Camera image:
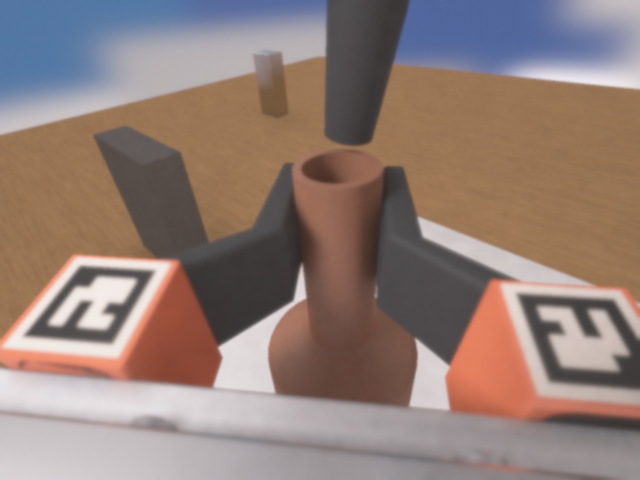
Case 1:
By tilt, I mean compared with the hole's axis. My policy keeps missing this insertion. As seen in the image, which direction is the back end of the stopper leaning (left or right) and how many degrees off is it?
Right, 8 degrees
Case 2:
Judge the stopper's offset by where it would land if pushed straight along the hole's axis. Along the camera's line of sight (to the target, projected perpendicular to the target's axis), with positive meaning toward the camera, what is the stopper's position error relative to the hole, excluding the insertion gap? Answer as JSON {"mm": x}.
{"mm": -10.5}
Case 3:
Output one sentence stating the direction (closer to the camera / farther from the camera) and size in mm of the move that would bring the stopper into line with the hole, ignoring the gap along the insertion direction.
Move it 10.5 mm closer to the camera.
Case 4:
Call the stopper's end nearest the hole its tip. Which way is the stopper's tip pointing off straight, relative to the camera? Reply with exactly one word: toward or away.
away
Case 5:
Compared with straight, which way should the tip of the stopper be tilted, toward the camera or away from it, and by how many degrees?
Toward the camera, 4°
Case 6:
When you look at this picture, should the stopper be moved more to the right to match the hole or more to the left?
left
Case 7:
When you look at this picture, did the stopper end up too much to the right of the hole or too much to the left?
right
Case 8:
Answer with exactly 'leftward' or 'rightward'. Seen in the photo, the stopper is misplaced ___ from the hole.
rightward
